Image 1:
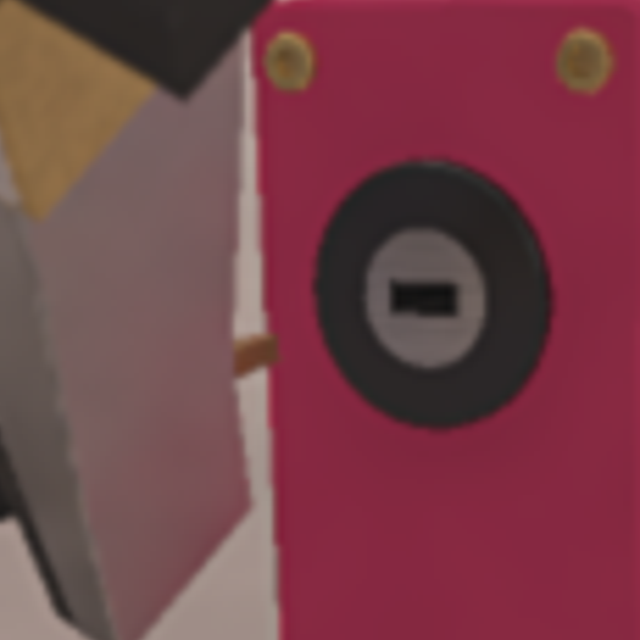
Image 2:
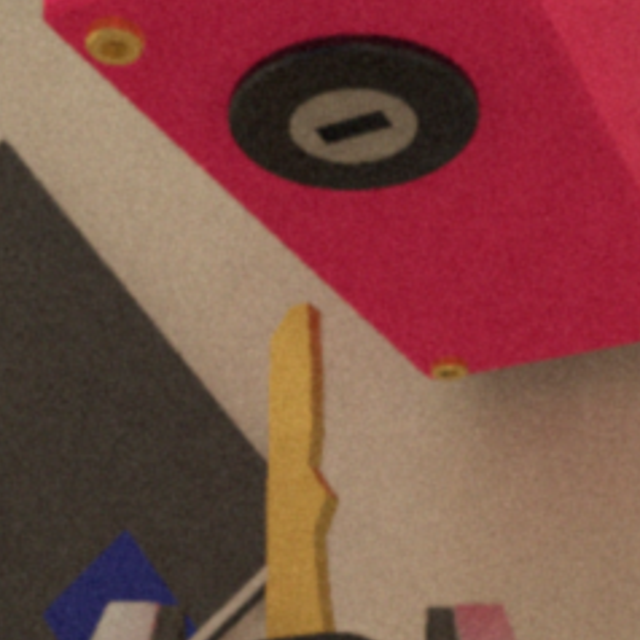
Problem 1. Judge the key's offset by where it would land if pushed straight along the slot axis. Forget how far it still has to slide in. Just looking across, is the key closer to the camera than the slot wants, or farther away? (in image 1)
farther away
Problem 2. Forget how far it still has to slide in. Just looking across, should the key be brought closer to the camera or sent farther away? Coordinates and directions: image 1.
closer
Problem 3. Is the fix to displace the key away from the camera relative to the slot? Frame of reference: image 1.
No
